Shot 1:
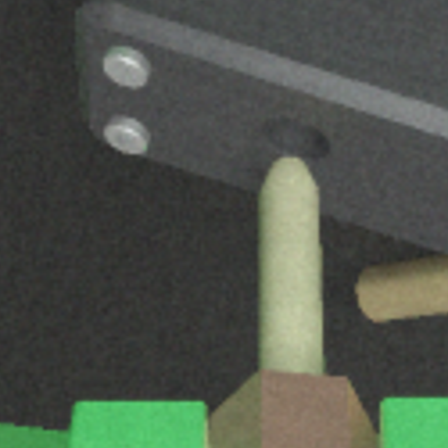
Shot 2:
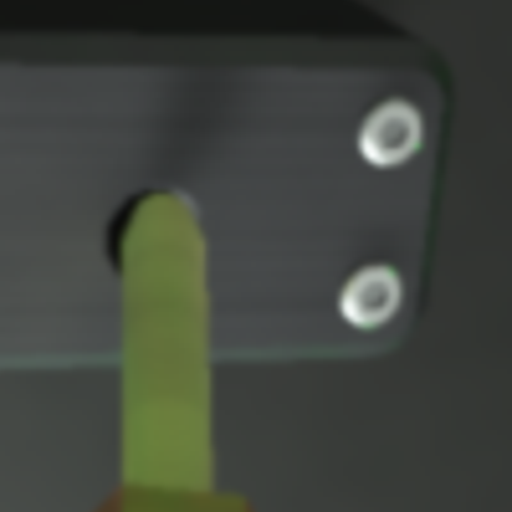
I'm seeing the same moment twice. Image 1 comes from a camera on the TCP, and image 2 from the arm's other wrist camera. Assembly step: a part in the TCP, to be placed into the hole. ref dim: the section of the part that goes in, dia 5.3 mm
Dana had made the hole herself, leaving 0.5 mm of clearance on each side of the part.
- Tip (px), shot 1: [289, 173]
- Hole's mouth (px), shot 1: [295, 140]
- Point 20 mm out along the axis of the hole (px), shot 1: [230, 328]
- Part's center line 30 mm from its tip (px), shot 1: [292, 408]
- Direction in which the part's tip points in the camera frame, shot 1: [-0.03, -0.79, 0.61]
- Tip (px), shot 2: [163, 217]
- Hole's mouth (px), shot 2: [153, 236]
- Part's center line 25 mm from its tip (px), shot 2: [167, 482]
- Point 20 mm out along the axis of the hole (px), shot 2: [255, 340]
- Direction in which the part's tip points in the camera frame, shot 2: [-0.03, -0.79, 0.61]
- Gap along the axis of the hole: 2.2 mm
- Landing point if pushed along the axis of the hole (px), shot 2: [152, 207]
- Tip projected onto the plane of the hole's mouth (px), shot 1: [295, 153]

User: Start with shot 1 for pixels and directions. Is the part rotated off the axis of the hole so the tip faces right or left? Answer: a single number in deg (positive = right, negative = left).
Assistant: -13

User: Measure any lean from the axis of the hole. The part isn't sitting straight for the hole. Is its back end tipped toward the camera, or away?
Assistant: Toward

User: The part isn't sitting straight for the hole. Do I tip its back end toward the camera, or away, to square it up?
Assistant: Away

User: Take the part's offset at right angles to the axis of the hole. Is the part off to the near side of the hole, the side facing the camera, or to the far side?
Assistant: far

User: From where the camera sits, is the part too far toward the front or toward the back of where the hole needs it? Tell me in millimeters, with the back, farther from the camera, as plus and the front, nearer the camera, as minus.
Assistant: +2.0 mm
